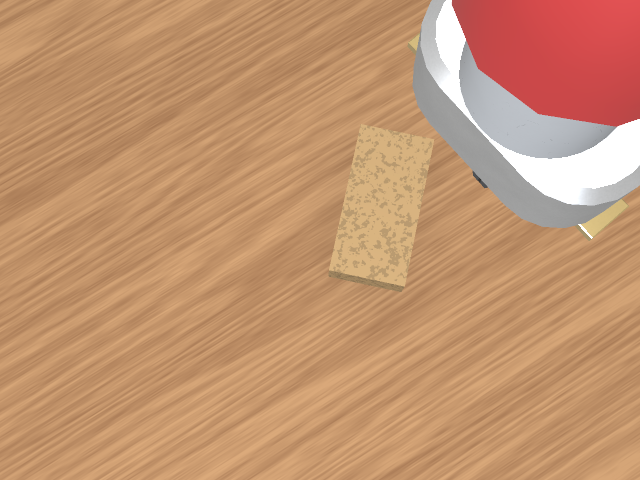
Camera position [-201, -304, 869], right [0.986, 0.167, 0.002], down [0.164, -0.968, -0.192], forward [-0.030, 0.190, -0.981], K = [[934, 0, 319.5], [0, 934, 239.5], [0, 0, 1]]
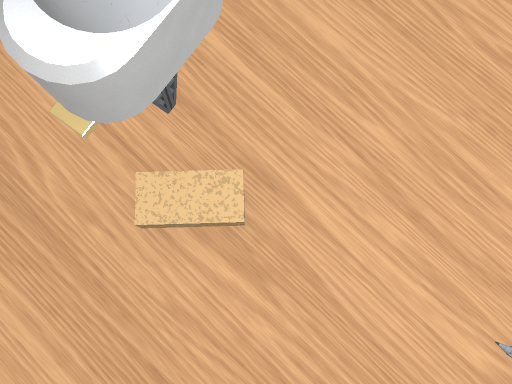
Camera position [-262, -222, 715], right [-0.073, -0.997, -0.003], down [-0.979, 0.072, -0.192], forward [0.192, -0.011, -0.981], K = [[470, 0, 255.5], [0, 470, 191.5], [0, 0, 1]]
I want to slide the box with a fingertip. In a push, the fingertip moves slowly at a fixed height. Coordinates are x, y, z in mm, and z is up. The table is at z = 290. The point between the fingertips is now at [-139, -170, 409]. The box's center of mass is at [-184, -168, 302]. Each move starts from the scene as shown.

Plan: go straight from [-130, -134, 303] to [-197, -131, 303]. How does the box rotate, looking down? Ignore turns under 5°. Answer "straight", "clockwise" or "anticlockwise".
anticlockwise

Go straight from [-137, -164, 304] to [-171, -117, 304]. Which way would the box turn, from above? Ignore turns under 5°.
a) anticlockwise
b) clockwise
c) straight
a

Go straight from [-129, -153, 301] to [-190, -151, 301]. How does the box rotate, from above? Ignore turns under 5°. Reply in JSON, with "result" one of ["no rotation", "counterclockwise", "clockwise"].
{"result": "counterclockwise"}

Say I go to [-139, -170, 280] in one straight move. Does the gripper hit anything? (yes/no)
yes

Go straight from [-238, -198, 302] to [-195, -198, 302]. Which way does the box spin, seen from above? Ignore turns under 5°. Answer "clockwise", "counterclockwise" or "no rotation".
counterclockwise

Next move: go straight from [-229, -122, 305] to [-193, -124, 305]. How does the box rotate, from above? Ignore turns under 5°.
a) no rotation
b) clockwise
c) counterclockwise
b

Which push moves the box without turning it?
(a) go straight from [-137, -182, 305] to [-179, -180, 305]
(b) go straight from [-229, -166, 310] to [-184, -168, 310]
(b)

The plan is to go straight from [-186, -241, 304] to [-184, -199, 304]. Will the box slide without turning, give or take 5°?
Yes

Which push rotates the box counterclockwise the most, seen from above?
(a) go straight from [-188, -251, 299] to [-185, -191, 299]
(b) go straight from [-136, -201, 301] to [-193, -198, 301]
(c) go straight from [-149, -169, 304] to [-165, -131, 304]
(c)
